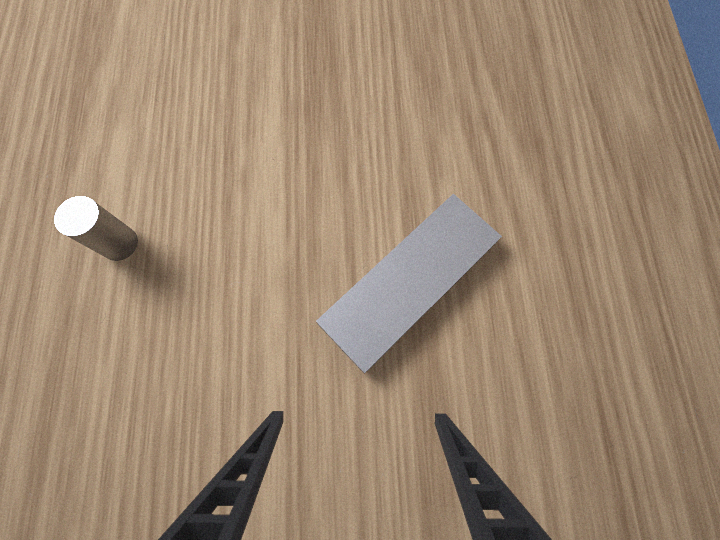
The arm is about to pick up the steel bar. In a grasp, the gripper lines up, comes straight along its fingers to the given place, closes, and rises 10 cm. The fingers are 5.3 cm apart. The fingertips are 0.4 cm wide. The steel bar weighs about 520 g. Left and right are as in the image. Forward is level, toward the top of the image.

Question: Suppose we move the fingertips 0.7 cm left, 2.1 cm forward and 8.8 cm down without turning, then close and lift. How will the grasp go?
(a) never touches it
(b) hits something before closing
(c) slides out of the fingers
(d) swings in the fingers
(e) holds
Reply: a
